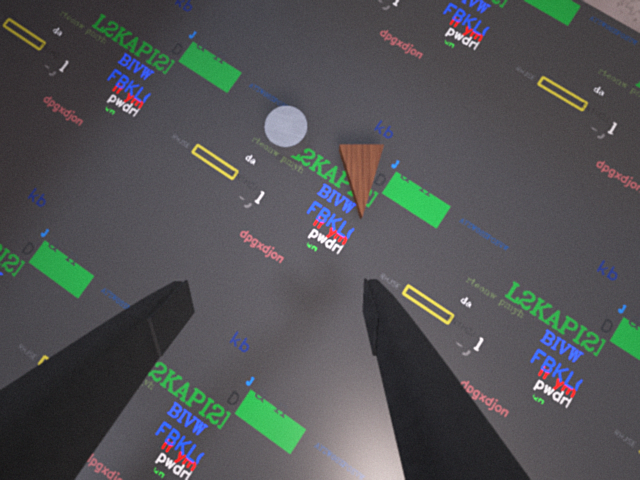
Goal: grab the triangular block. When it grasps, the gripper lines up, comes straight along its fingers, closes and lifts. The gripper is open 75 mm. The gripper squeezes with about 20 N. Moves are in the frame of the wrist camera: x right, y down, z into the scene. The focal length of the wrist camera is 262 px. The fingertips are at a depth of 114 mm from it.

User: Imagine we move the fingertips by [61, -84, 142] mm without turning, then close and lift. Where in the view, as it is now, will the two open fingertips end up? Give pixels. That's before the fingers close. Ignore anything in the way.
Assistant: [324, 180] and [401, 178]

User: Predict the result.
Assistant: It's held firmly, and lifts cleanly.

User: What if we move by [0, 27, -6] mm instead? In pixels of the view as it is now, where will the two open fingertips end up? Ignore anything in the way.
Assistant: [183, 365] and [365, 364]

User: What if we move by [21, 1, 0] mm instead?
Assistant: [239, 298] and [411, 297]

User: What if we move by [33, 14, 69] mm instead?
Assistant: [287, 295] and [394, 294]

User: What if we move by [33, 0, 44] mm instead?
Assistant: [281, 280] and [404, 279]

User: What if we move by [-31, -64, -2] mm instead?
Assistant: [118, 149] and [291, 145]

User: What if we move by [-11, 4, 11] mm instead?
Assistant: [180, 299] and [336, 298]

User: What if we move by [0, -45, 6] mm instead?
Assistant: [198, 197] and [360, 194]

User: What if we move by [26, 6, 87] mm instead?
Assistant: [280, 280] and [378, 279]
